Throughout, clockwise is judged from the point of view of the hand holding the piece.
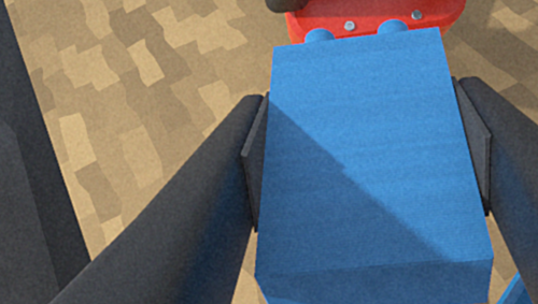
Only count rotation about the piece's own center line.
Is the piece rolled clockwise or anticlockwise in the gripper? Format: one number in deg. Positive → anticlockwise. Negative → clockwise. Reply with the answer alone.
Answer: 2
